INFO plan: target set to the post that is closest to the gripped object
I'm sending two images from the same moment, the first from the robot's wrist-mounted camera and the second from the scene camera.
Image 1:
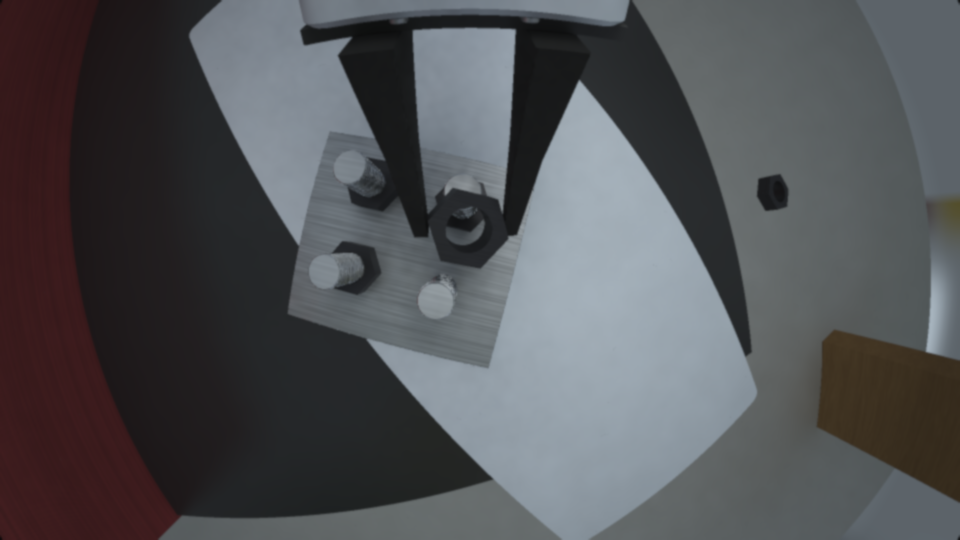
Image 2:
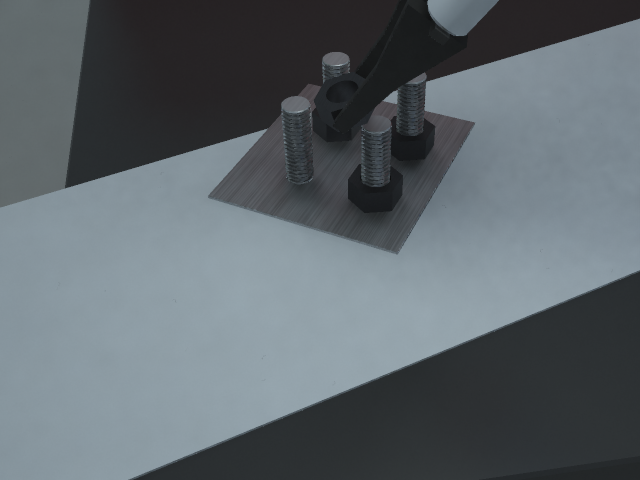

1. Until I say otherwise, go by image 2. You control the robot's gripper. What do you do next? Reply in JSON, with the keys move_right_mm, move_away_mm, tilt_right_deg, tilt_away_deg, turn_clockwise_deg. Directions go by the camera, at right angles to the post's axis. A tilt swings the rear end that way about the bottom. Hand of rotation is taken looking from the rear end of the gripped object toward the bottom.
{"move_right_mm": 17.1, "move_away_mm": -2.4, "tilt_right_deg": 15, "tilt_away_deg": 7, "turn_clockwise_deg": 0}
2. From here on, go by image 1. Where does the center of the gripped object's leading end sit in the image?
(463, 224)
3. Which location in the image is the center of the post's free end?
(462, 191)
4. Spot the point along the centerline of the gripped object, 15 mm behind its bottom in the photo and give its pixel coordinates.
(468, 229)
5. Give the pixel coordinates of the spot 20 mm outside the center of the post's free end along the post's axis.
(462, 183)
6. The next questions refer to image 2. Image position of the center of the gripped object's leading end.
(349, 112)
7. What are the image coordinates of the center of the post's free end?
(376, 123)
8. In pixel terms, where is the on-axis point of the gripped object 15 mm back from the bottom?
(343, 94)
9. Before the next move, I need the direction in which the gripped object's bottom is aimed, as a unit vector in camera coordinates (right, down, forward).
[0.29, 0.63, 0.72]
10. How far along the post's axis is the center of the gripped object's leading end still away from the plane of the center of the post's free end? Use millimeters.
7.1 mm
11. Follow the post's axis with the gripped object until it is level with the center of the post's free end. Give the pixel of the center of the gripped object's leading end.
(349, 121)
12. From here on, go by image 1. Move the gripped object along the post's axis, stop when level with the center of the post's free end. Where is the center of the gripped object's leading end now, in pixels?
(463, 225)
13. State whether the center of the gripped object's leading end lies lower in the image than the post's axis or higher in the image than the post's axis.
lower
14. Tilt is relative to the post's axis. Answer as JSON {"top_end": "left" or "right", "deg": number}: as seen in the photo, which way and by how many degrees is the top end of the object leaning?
{"top_end": "right", "deg": 9}
